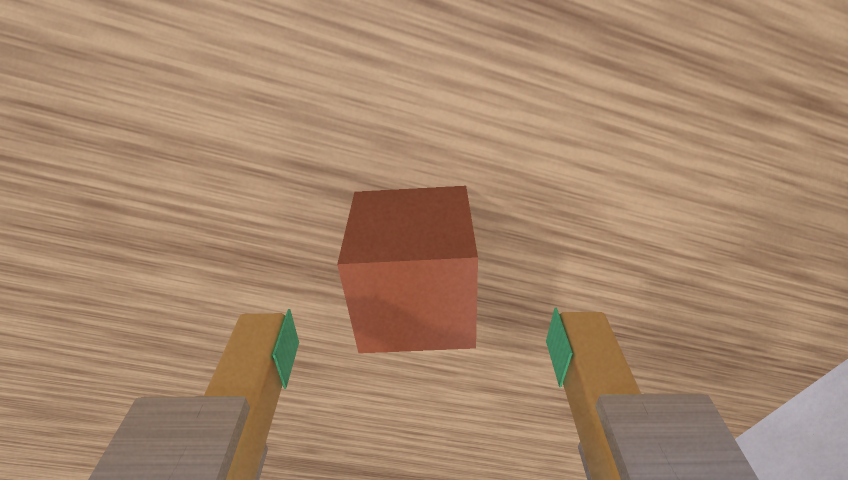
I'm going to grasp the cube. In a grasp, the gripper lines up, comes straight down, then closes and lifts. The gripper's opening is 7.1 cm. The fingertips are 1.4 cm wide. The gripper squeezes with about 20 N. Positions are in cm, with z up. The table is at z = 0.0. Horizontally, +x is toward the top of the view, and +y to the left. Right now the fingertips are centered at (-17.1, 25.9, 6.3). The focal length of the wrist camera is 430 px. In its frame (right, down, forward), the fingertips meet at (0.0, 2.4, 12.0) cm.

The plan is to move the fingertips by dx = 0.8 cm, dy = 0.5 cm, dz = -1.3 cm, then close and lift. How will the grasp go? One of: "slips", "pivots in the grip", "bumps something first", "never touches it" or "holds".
never touches it

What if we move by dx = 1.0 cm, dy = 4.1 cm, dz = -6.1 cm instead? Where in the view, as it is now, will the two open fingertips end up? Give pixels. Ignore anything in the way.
(219, 185) and (407, 184)

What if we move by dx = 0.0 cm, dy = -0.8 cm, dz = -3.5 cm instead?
(341, 248) and (548, 247)

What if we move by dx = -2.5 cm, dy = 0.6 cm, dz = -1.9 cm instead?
(303, 332) and (507, 331)

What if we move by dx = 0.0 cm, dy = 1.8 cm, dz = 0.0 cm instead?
(230, 326) and (485, 324)

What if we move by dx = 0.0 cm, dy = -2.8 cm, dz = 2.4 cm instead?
(390, 401) and (691, 400)
